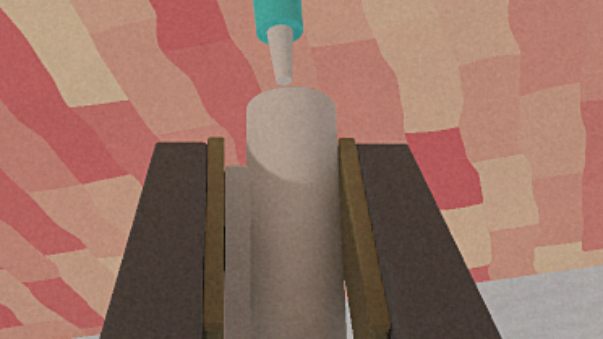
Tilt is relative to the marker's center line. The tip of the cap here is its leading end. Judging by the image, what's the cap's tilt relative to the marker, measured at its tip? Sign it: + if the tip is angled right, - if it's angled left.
3.0°

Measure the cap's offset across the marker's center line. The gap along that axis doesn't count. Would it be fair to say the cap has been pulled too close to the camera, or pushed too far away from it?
pulled

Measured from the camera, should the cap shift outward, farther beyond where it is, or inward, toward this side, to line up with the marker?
Outward
